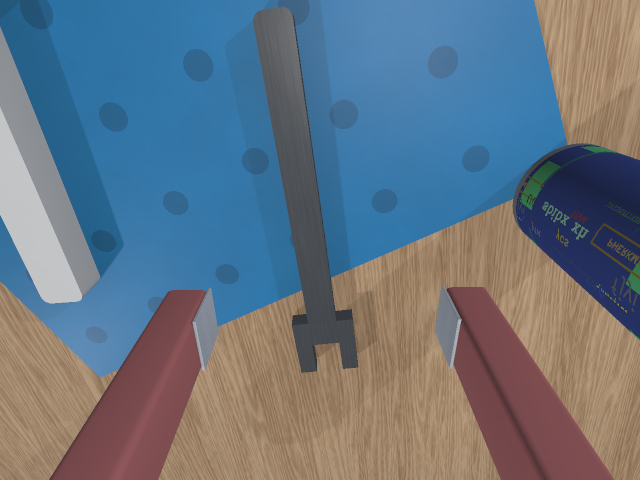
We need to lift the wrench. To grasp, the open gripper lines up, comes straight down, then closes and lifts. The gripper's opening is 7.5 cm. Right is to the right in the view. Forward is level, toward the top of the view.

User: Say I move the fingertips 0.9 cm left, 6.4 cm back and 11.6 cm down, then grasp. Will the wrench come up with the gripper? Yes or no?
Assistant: Yes

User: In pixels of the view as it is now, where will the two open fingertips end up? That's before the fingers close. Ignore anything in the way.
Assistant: (255, 283) and (365, 281)

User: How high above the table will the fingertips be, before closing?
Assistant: 0.8 cm

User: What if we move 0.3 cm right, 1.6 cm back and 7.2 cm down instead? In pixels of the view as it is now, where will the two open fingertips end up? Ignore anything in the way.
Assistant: (259, 251) and (403, 249)

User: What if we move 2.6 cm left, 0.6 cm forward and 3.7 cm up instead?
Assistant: (70, 382) and (375, 380)

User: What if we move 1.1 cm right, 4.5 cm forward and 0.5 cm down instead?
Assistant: (237, 176) and (491, 172)

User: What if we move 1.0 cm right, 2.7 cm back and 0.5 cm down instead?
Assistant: (254, 361) and (452, 359)

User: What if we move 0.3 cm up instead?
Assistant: (212, 316) and (440, 314)

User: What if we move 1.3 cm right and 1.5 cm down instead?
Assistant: (259, 286) and (461, 284)

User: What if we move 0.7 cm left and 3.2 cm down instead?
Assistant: (216, 263) and (399, 261)

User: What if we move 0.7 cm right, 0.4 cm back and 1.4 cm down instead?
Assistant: (244, 296) and (445, 294)
